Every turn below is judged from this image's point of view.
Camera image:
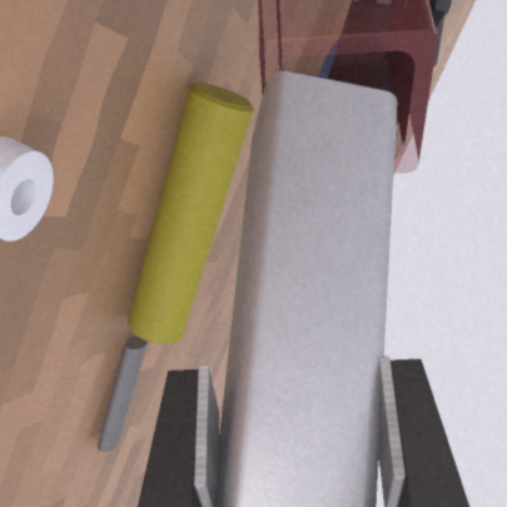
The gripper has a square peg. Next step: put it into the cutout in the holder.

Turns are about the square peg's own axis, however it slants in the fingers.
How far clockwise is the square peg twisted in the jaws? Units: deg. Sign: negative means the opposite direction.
13

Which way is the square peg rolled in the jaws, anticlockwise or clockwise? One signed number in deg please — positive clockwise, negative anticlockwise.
13
